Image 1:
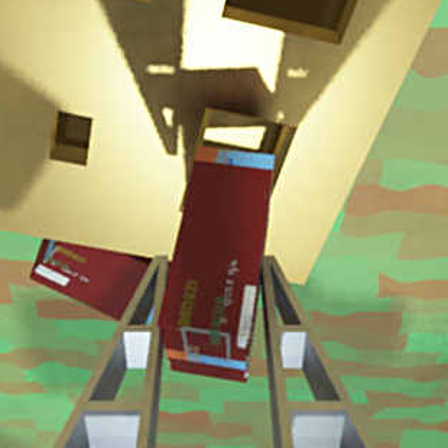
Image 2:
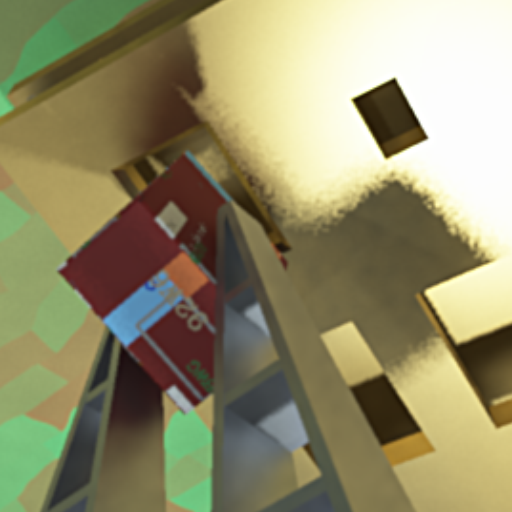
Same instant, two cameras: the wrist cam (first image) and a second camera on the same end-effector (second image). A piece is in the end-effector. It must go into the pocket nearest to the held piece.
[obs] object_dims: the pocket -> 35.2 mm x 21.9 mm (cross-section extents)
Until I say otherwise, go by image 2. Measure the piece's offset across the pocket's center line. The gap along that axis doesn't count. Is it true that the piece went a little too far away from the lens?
Yes
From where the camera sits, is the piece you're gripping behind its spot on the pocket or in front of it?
Behind
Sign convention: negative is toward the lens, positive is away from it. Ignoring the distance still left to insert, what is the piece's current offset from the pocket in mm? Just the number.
1.3
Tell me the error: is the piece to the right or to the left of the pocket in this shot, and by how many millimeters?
To the right, 0.9 millimeters
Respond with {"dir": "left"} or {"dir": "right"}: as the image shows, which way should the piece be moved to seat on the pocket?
{"dir": "left"}
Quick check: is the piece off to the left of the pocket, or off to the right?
It's off to the right.
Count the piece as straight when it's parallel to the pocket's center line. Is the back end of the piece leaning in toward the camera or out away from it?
toward
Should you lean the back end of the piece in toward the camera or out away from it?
away
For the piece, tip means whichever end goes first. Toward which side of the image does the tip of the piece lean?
Right
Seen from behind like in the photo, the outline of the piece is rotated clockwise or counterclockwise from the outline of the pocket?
counterclockwise
